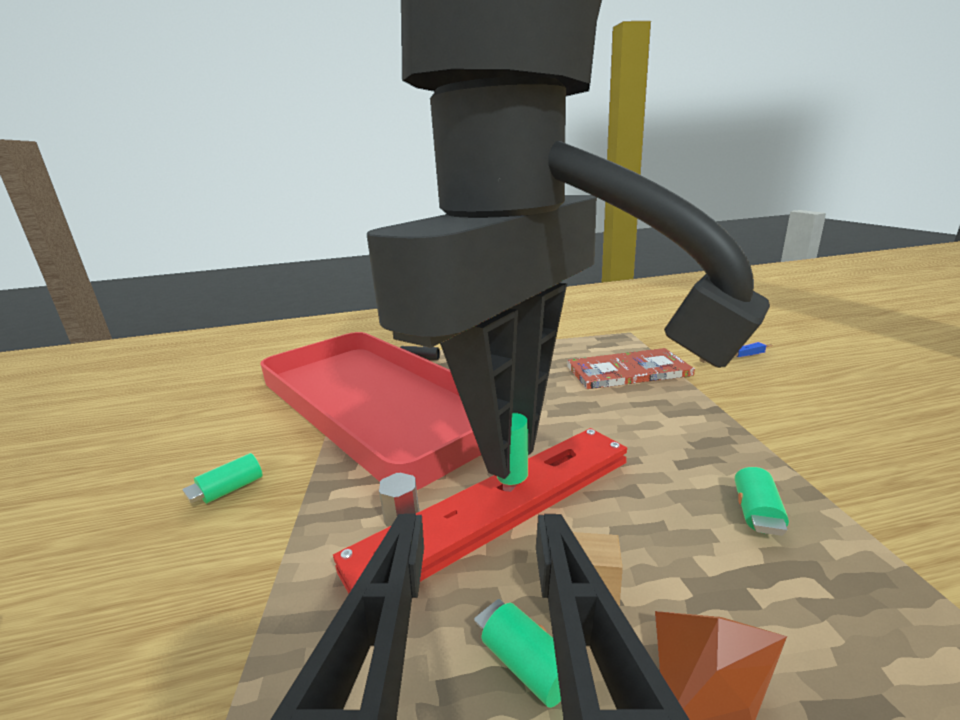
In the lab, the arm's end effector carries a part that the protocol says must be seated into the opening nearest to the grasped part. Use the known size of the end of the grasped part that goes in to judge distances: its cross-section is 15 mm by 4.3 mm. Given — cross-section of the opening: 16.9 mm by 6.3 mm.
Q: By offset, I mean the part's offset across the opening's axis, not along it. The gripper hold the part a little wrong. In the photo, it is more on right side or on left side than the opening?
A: Right side
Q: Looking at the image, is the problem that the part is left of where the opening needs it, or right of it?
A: It's right of it.
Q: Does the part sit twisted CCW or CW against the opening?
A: It sits twisted 19.4° CCW.
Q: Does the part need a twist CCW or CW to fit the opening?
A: It needs a 19.4° twist CW.
